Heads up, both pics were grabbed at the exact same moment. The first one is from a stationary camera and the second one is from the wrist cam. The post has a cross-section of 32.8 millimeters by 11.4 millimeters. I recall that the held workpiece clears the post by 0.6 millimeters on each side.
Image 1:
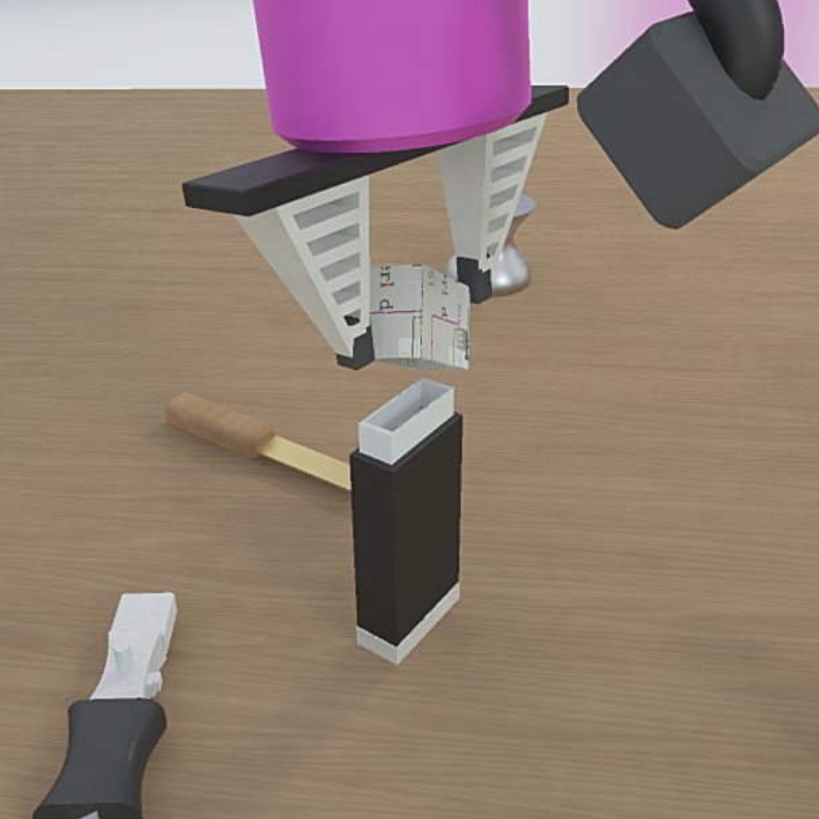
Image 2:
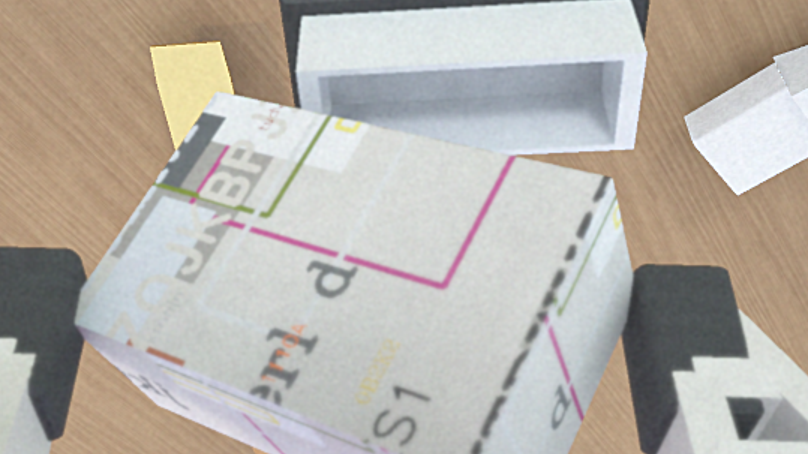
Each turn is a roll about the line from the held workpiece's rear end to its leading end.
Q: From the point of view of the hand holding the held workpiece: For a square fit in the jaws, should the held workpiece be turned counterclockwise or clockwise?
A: Clockwise

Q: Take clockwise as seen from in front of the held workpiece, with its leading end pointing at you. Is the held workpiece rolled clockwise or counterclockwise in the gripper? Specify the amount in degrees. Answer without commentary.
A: Clockwise, 22°

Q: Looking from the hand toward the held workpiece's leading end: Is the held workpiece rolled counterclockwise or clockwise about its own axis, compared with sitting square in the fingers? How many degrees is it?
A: Counterclockwise, 22°

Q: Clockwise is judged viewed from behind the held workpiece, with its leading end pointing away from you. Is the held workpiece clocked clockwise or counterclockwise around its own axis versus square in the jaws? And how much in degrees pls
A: Counterclockwise, 22°
